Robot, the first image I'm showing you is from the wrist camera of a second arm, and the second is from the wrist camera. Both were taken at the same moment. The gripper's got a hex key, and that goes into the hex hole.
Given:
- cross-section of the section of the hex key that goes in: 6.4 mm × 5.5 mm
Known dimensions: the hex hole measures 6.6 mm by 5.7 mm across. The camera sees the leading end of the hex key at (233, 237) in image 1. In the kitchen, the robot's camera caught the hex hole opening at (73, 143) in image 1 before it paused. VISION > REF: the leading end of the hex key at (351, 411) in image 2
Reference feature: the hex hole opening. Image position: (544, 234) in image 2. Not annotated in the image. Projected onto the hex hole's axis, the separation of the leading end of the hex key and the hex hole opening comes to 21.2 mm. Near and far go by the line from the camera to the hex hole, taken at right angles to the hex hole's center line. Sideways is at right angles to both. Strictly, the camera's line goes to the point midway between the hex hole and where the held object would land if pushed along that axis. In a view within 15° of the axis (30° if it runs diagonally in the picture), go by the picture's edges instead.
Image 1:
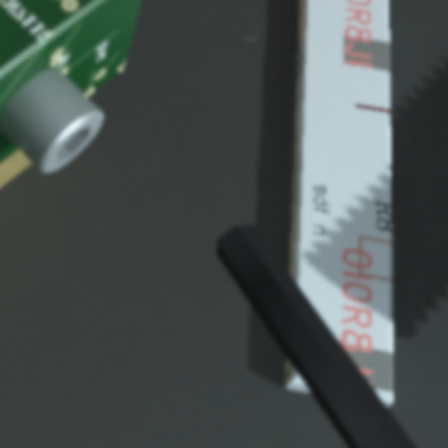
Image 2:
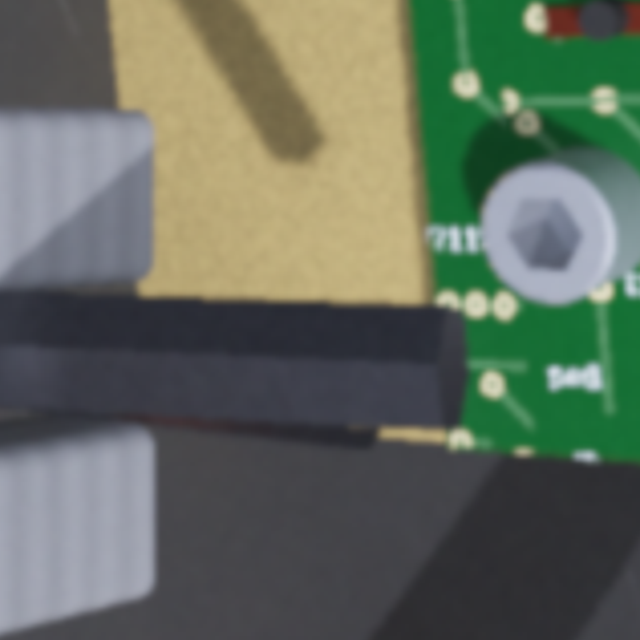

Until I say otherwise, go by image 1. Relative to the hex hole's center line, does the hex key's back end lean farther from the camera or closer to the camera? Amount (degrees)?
20° closer
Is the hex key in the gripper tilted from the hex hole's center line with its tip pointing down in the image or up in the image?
up
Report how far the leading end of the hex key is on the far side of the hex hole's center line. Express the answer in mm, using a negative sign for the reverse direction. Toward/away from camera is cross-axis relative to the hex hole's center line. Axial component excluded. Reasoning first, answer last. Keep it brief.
Image 1: tip at (233, 237), hex hole at (73, 143)
Image 2: tip at (351, 411), hex hole at (544, 234)
Let g be the gap along the axis, d the offset away from image 1's camera, and s the offset downward in image 1
s ≈ -6.0 mm
In image 1 it looks 22.9 mm out along the axis: 0.96 g + 0.26 d + 0.01 s = 22.9
In image 2 it looks 18.0 mm out along the axis: 0.45 g + 0.89 d + 0.01 s = 18.0
Solving: g = 21.3 mm, d = 9.5 mm
Answer: 9.5
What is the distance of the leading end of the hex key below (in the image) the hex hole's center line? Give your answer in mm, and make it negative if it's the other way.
-6.0
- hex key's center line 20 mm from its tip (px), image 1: (325, 367)
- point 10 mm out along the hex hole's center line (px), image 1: (127, 198)
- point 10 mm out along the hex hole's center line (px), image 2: (487, 259)
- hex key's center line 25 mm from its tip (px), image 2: (245, 392)
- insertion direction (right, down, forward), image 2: [0.61, -0.15, 0.78]
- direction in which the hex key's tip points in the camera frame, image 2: [0.41, 0.16, 0.90]
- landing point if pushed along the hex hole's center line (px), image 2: (480, 346)
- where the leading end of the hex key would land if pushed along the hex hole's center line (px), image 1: (118, 125)
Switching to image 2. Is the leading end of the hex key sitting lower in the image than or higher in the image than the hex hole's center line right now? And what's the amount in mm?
5.8 mm lower
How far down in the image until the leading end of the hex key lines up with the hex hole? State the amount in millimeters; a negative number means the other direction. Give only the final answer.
-5.8
